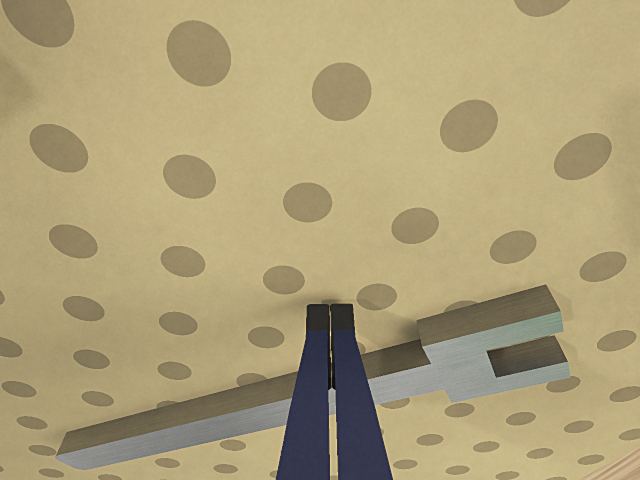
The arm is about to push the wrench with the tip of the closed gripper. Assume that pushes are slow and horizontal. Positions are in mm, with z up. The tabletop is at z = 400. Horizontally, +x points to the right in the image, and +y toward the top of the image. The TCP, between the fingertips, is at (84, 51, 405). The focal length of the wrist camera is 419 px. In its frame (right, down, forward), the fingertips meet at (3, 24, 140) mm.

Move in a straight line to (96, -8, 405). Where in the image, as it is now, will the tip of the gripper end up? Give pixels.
(356, 400)

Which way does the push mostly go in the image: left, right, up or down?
down

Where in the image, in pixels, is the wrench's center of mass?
(293, 398)

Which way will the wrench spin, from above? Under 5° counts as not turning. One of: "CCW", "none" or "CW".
CW
